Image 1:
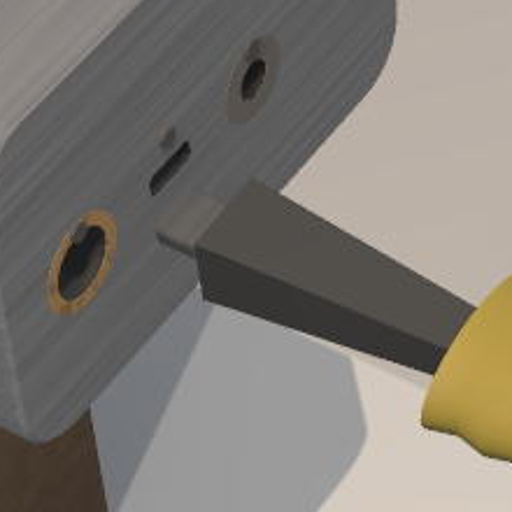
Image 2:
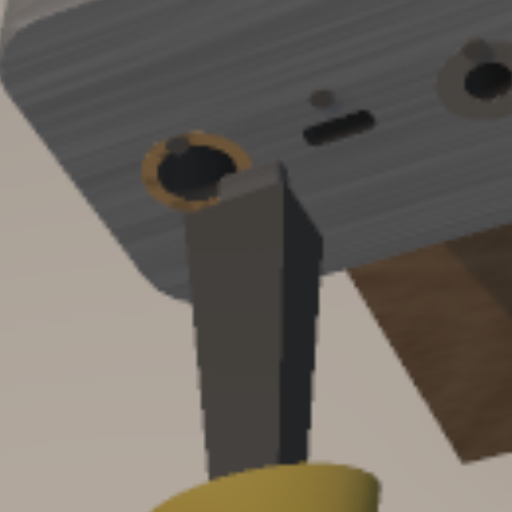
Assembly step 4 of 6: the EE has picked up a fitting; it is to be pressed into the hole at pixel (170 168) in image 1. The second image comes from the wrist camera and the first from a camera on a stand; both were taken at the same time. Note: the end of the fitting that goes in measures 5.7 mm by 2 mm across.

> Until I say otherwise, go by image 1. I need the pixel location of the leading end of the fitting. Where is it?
(174, 214)

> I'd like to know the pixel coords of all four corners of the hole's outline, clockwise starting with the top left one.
(188, 137), (191, 157), (151, 199), (148, 180)

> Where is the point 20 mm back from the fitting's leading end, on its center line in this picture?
(370, 303)

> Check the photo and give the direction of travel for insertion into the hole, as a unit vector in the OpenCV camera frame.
[-0.82, -0.35, 0.46]

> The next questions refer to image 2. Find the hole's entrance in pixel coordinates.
(339, 128)

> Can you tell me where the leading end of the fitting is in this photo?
(253, 175)

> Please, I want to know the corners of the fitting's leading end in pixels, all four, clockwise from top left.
(216, 178), (279, 156), (290, 172), (227, 193)

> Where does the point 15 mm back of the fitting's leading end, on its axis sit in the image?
(255, 324)

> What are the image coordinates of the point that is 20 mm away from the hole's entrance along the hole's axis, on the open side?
(355, 319)

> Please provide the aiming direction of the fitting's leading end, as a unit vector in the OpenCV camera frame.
[0.00, -0.62, 0.78]

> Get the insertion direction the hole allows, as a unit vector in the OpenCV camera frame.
[0.00, -0.62, 0.78]

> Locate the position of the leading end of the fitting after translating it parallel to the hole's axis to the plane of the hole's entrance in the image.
(252, 127)

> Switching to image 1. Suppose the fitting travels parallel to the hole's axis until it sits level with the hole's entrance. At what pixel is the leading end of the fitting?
(122, 191)

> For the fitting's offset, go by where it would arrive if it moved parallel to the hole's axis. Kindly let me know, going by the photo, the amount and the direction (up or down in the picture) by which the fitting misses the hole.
Down, 4 mm

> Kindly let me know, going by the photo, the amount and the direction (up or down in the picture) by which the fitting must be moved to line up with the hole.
Up, 4 mm

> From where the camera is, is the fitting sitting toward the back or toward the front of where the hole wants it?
front

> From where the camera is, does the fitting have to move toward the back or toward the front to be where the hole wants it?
back

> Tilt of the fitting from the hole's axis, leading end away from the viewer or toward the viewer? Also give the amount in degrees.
0°

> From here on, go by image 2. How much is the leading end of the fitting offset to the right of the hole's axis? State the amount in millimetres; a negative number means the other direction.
-7
